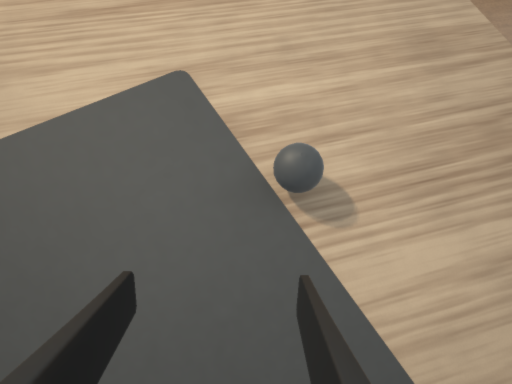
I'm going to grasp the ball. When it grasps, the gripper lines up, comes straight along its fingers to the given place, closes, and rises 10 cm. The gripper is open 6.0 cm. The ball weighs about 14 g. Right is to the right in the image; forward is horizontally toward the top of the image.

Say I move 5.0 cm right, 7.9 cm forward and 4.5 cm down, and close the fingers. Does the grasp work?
No
